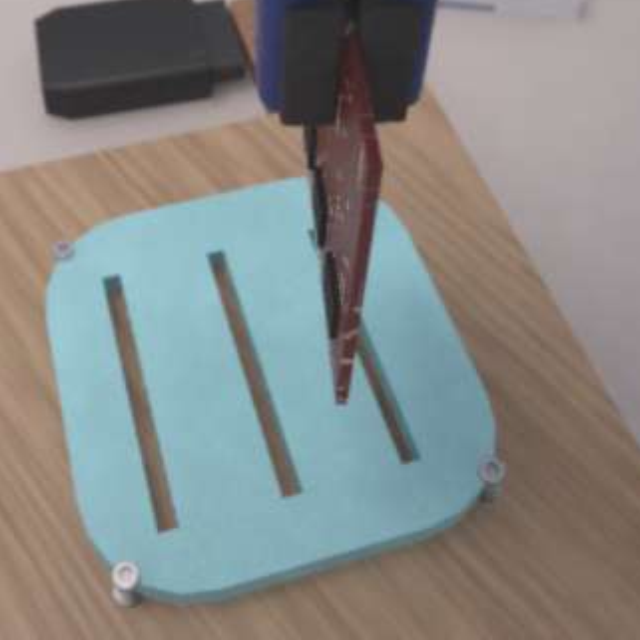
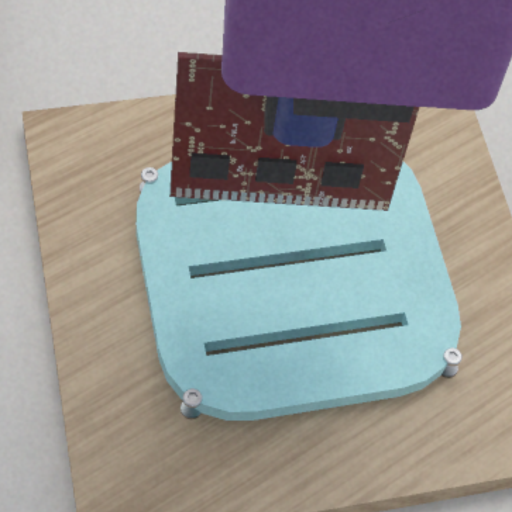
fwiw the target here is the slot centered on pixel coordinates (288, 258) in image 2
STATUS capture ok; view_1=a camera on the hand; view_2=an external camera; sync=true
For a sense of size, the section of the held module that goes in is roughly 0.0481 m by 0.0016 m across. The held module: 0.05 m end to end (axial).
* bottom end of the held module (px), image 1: (321, 253)
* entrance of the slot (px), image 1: (250, 362)
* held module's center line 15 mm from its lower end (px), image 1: (327, 191)
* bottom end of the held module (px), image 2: (279, 201)
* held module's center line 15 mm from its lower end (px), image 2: (286, 163)
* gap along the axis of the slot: 42 mm
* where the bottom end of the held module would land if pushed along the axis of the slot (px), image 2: (262, 292)
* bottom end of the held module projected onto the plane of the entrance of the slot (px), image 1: (309, 391)
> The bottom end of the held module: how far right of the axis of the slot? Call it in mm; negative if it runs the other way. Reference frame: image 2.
-5
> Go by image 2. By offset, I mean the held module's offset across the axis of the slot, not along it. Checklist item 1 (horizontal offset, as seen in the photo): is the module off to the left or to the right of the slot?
Left
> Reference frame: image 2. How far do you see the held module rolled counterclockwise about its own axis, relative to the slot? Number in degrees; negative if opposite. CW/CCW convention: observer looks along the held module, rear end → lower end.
-13
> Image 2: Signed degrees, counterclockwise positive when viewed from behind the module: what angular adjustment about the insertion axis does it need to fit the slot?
+13
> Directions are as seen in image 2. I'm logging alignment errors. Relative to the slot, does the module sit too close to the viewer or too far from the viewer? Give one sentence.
It sits too close to the viewer.
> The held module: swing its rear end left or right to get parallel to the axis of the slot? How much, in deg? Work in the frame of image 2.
0°
